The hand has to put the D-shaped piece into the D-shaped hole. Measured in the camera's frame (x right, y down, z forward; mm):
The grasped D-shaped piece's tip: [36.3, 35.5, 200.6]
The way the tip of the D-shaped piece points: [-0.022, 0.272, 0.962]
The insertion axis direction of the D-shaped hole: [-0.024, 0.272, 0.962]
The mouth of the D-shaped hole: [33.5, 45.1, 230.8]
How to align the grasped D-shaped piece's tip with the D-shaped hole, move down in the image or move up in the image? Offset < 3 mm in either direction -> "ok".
ok
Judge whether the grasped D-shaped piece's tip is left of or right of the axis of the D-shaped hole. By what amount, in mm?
right, 2 mm
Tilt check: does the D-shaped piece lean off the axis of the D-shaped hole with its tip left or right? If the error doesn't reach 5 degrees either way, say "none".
none
